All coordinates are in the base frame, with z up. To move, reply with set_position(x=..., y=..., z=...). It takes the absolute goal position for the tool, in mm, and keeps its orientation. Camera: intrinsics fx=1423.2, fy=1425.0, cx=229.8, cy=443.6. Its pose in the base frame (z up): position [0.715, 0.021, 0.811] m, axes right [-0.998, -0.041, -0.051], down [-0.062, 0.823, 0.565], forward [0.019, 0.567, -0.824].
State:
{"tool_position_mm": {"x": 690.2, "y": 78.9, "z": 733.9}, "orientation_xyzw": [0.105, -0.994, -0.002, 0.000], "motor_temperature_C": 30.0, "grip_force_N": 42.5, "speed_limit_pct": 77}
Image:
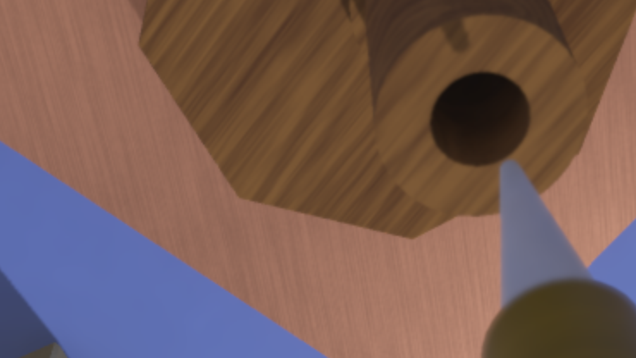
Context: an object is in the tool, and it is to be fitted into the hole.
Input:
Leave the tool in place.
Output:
set_position(x=690.2, y=78.9, z=733.9)

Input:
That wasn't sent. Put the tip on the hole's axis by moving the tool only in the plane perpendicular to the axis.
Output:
set_position(x=693.2, y=76.3, z=733.9)
